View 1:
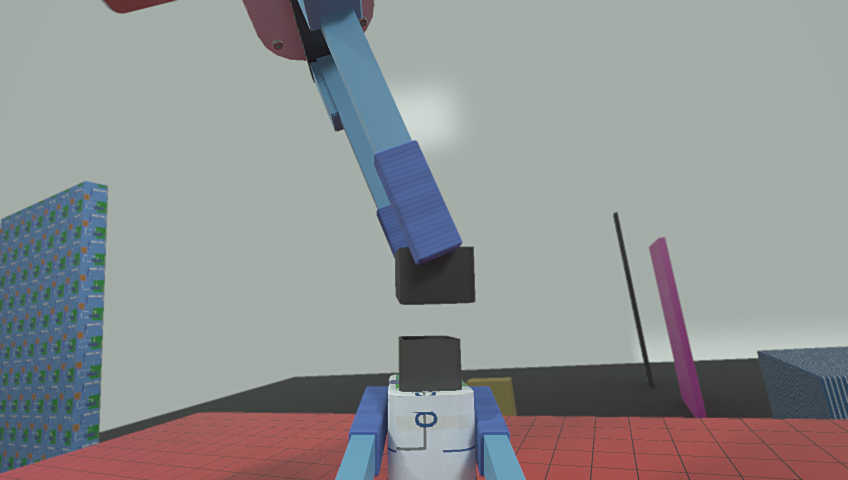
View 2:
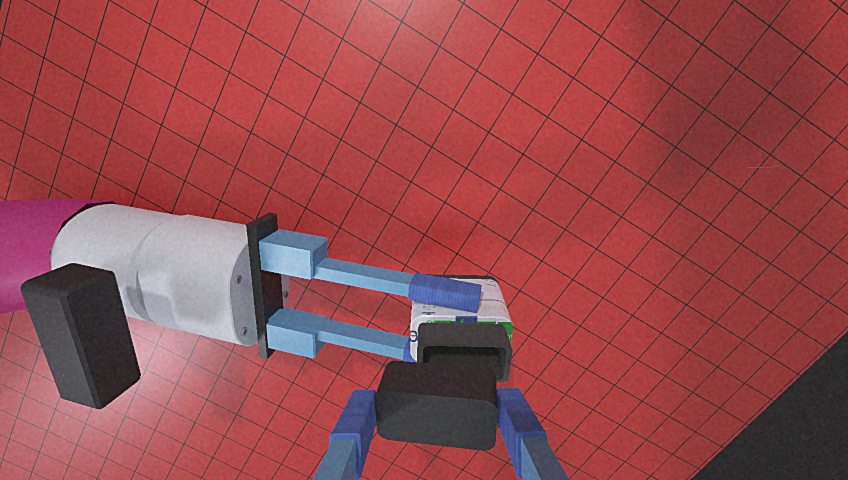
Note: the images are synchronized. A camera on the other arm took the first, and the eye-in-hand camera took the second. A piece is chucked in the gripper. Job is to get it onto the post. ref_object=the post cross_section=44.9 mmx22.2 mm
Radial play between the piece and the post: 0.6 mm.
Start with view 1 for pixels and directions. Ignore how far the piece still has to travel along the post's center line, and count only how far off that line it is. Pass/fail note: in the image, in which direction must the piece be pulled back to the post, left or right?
Left
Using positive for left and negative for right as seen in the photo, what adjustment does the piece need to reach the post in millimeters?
+2.1 mm
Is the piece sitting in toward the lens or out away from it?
in
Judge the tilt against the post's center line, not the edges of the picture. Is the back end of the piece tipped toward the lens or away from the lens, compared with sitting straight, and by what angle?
Toward the lens, 8°
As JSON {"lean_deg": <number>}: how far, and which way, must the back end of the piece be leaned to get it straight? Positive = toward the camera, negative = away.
{"lean_deg": -8}
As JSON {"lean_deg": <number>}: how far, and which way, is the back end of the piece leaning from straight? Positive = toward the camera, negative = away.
{"lean_deg": 8}
